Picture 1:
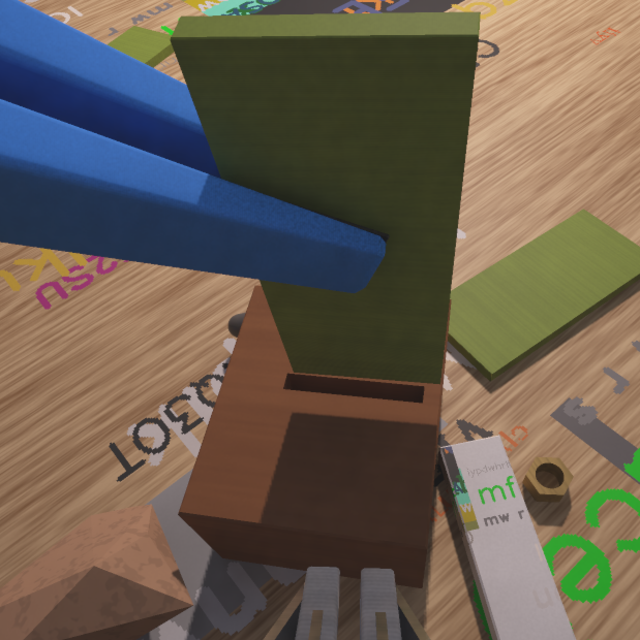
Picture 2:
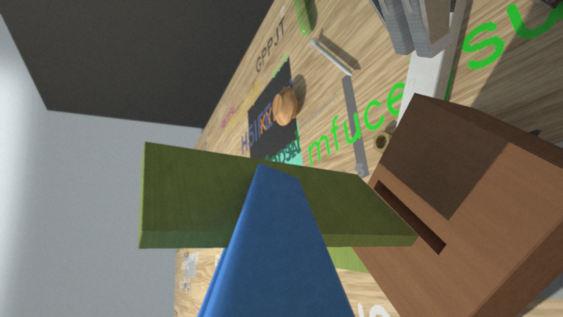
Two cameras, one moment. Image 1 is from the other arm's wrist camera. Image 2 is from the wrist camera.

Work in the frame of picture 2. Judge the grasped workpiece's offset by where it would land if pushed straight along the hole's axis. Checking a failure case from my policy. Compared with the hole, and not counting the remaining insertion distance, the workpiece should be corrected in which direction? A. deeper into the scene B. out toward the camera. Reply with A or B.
B
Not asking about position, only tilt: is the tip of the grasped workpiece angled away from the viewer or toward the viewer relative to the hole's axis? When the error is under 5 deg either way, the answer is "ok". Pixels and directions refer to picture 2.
ok
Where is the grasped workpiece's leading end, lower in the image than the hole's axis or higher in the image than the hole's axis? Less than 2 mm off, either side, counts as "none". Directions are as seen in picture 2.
higher
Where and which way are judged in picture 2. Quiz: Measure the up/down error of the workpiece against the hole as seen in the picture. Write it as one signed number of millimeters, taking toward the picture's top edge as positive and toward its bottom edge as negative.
+2.9 mm
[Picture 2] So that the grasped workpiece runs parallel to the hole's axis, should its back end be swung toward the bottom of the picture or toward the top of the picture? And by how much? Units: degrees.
down, 3 deg
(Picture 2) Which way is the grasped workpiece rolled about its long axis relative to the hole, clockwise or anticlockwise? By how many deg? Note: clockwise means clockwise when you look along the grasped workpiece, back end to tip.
anticlockwise, 1 deg
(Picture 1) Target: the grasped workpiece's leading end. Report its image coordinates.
(366, 370)
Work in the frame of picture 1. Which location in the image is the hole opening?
(353, 387)
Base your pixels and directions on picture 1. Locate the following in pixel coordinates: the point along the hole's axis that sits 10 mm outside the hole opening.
(350, 368)
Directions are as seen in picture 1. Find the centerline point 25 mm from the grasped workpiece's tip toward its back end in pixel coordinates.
(359, 316)
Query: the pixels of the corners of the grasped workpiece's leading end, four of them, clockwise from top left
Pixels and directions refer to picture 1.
(297, 356), (441, 367), (440, 384), (293, 372)
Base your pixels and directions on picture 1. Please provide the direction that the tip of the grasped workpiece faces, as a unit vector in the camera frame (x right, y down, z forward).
[0.09, 0.45, 0.89]
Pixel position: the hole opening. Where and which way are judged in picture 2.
(404, 212)
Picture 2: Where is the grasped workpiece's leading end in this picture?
(381, 205)
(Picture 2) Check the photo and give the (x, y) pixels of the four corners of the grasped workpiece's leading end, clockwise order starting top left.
(357, 174), (419, 235), (411, 246), (352, 183)
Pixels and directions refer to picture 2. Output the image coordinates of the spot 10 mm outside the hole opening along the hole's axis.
(387, 213)
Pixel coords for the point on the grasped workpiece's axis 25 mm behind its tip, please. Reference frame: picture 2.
(333, 201)
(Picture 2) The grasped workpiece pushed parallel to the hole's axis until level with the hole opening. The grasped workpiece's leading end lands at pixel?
(397, 205)
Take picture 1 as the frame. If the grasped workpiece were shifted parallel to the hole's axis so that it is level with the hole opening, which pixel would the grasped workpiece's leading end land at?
(368, 388)
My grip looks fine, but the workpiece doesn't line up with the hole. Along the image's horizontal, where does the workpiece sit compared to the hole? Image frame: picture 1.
To the right of it.
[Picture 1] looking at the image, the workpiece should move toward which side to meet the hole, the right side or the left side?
the left side
